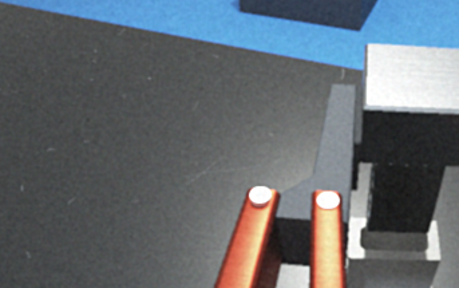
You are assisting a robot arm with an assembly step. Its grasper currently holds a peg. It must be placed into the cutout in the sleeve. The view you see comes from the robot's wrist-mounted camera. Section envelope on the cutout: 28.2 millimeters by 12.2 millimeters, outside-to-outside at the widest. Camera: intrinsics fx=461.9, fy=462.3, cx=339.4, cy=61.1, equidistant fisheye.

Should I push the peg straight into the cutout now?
Yes. It's lined up and straight, so slide it straight in.
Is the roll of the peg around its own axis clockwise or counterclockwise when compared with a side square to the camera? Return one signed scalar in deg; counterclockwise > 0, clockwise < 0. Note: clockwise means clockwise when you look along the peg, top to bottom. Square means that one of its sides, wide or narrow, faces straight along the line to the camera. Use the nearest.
10.1
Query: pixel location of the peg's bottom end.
(397, 224)
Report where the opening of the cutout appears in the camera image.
(394, 238)
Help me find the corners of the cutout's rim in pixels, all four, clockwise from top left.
(360, 226), (427, 228), (429, 251), (359, 249)
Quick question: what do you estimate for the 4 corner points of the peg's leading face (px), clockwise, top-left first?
(365, 214), (427, 216), (429, 233), (365, 231)
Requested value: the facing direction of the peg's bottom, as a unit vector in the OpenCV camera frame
[-0.03, 0.85, 0.52]
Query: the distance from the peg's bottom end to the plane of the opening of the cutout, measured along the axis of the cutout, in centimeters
1.10
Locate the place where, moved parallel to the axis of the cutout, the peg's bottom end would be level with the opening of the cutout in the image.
(394, 240)
